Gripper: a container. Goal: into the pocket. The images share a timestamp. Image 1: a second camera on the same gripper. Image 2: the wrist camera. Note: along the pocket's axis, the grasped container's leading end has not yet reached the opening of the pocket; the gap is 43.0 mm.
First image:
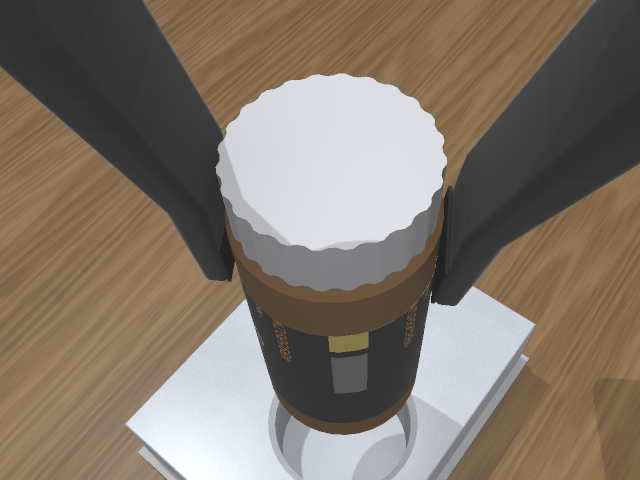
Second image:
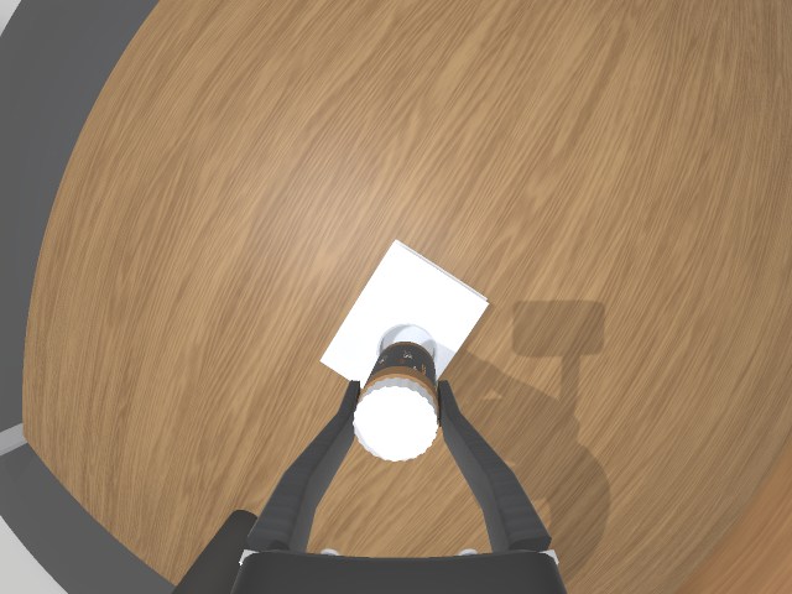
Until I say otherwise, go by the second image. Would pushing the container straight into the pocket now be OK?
Yes. It's lined up and straight, so push it straight in.
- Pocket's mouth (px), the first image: (342, 419)
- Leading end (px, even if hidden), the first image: (343, 364)
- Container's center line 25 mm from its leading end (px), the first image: (340, 322)
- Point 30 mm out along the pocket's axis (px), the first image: (339, 383)
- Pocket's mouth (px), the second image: (406, 353)
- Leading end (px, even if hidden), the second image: (405, 369)
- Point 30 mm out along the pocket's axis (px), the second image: (404, 364)
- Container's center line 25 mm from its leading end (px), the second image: (403, 381)
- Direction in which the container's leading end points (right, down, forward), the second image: [0.07, -0.09, 0.99]
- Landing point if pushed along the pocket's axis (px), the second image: (408, 353)
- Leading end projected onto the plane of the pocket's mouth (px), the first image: (346, 418)
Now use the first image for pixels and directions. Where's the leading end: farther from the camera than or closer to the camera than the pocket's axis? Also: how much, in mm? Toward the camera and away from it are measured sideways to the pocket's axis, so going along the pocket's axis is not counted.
0.0 mm
